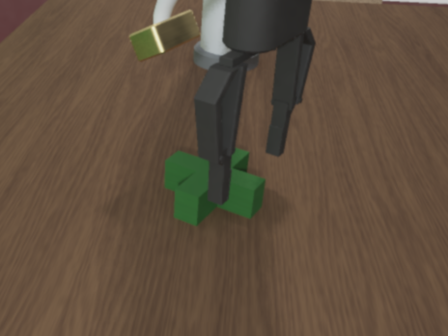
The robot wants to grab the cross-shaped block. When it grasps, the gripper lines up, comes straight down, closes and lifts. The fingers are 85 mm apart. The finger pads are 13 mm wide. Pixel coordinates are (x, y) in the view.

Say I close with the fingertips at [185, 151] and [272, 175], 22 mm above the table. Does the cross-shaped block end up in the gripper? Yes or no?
Yes
